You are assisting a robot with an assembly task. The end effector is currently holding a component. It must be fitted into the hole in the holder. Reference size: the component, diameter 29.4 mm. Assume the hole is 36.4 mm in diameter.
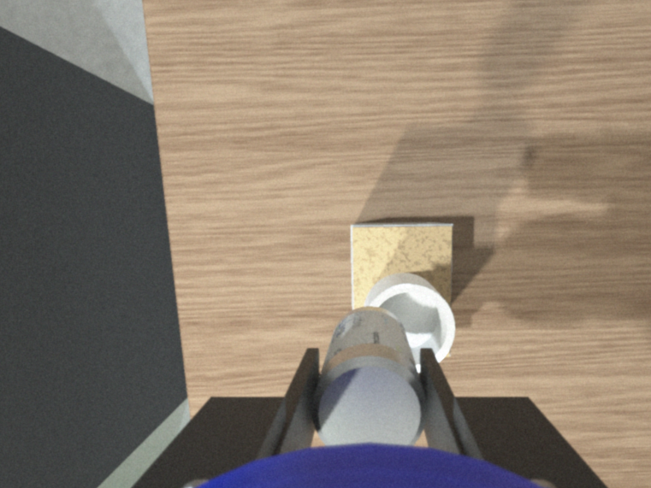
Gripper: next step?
Move the component 18.7 mm right and 4.3 mm down in the image. Then guide it straight in.
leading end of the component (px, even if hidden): x=369, y=341
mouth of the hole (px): x=408, y=329
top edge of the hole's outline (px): x=409, y=292
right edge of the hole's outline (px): x=447, y=329
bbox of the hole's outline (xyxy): [370, 292, 447, 366]
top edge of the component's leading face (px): x=369, y=309
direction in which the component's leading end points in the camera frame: [0.00, -0.17, 0.99]
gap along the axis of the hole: 33.8 mm
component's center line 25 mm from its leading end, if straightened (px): x=369, y=362
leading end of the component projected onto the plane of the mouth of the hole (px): x=369, y=320
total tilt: 0°
